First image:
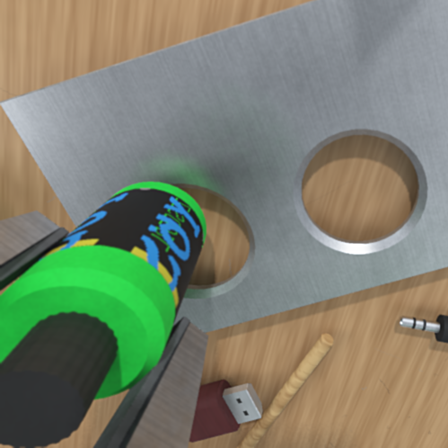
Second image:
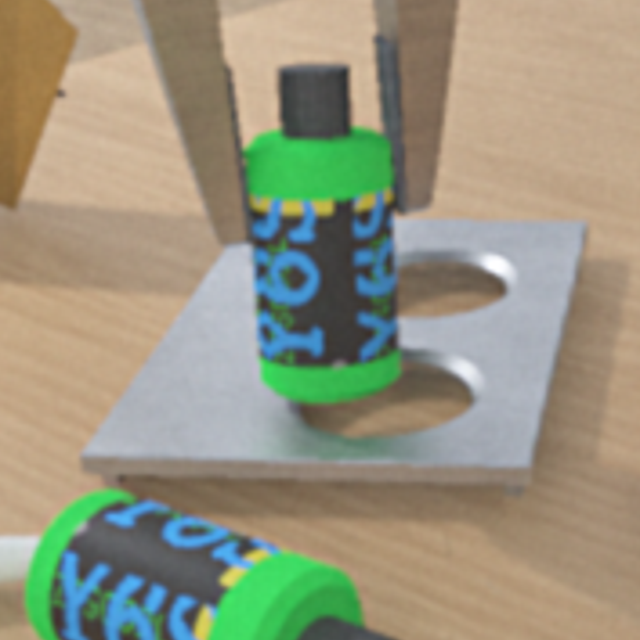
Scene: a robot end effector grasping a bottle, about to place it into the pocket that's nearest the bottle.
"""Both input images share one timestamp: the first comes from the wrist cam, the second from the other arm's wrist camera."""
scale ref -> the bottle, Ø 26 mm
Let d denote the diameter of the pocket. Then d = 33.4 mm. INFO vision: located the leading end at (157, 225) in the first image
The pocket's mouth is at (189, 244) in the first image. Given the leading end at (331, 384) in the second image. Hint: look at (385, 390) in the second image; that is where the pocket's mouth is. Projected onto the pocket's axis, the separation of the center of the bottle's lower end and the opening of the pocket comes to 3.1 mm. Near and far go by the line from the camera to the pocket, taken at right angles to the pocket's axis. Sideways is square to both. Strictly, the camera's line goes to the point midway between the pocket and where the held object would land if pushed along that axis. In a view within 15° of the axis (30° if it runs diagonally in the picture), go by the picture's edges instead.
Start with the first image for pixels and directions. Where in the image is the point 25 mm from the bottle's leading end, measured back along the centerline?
(123, 273)

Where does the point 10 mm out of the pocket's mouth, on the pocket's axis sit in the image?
(175, 263)

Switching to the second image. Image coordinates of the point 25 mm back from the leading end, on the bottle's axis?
(323, 254)

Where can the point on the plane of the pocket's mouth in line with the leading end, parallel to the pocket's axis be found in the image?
(332, 398)

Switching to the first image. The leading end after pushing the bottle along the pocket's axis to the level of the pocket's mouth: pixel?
(162, 220)

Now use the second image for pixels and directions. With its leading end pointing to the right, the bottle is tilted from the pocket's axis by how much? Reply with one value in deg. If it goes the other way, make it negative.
-2

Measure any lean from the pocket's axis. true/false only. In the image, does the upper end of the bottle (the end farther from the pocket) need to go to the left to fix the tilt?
true

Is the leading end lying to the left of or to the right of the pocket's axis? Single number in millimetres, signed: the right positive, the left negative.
-10.0

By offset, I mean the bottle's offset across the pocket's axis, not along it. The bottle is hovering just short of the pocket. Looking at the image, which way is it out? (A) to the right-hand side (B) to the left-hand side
B

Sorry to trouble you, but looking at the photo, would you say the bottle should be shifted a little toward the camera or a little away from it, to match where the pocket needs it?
away

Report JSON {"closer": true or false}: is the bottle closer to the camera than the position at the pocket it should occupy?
{"closer": true}

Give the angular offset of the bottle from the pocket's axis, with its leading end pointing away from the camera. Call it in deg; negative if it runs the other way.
-9

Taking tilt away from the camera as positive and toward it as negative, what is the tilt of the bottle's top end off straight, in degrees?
+9°
